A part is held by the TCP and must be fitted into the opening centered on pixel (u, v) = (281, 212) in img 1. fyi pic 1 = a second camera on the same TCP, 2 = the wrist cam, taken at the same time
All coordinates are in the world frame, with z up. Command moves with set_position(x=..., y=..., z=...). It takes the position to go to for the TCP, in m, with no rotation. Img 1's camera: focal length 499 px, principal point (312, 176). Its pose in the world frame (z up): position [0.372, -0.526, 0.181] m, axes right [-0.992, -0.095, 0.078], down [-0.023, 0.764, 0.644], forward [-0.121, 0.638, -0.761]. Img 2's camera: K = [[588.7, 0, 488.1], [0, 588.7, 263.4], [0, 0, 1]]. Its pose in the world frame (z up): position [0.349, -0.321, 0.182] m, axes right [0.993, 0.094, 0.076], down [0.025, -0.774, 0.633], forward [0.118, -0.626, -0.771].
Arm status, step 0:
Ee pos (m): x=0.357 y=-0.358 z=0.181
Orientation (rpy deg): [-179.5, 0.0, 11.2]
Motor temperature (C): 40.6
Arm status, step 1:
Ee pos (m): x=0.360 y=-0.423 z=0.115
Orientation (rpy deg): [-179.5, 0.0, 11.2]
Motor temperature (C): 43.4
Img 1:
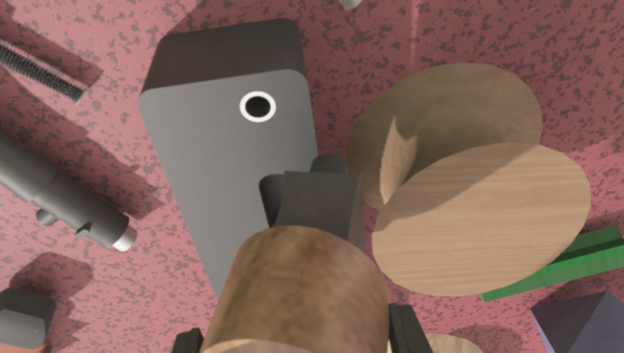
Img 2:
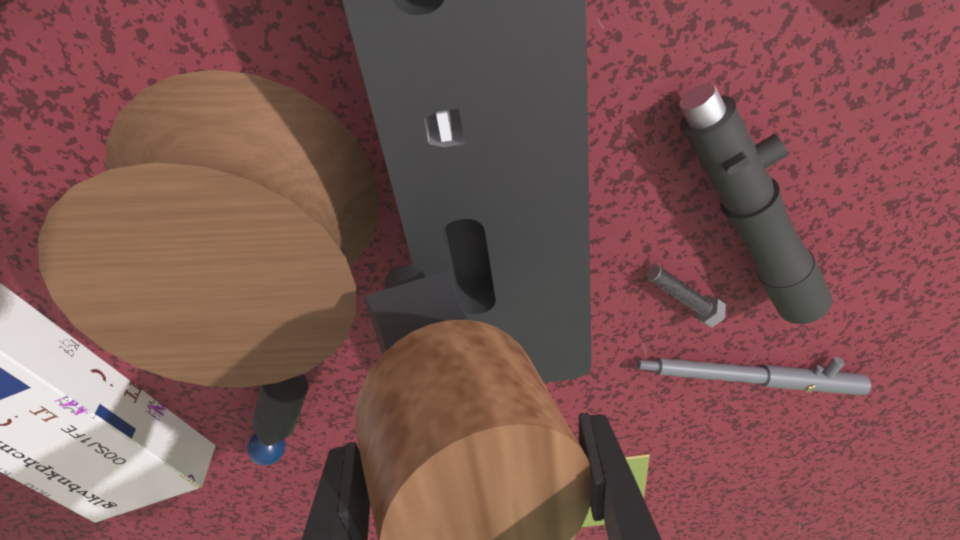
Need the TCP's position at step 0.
x=0.357 y=-0.358 z=0.181
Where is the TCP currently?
x=0.360 y=-0.423 z=0.115
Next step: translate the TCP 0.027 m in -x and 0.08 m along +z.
set_position(x=0.333, y=-0.423, z=0.195)
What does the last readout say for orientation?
[-179.5, 0.0, 11.2]
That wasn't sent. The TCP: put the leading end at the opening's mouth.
set_position(x=0.375, y=-0.411, z=0.112)
